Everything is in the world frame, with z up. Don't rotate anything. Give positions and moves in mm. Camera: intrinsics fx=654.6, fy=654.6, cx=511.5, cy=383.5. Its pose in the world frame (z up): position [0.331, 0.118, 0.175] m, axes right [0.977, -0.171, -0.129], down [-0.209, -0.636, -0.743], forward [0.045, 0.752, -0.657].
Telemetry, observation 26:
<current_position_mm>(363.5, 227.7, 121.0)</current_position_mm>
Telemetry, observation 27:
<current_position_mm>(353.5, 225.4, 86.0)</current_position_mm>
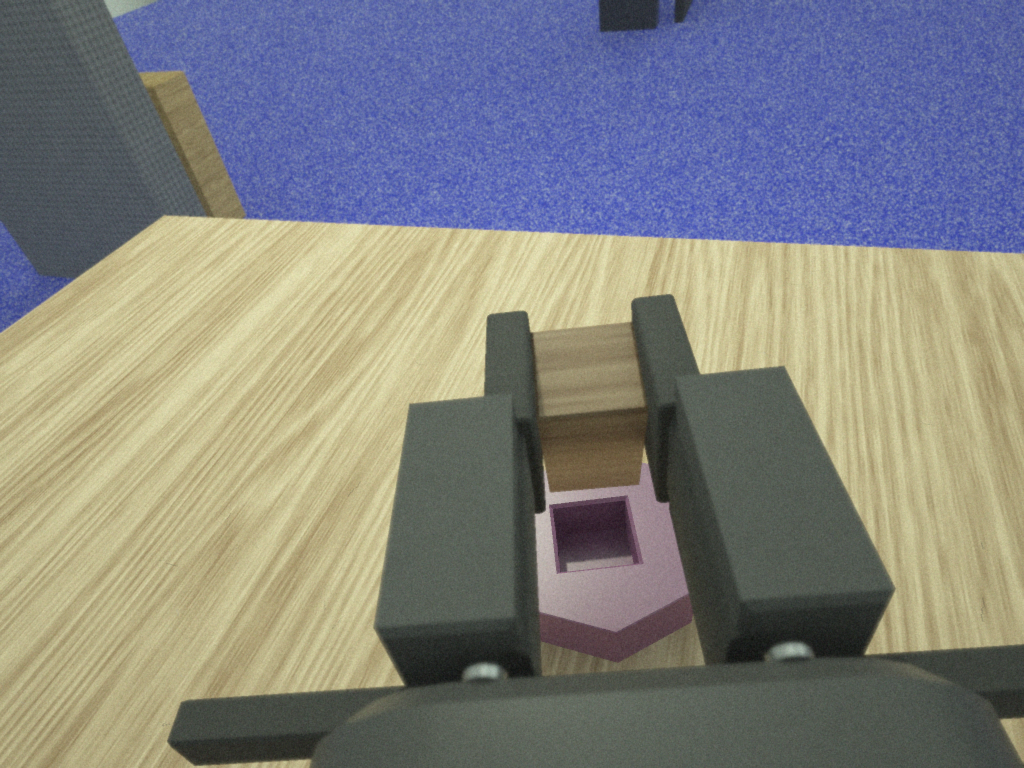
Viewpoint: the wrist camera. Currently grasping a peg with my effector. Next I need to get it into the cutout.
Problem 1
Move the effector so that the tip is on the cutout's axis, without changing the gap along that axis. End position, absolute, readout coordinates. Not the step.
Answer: (354.0, 230.5, 86.0)
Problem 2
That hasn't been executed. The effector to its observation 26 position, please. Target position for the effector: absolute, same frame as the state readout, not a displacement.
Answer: (363.5, 227.7, 121.0)
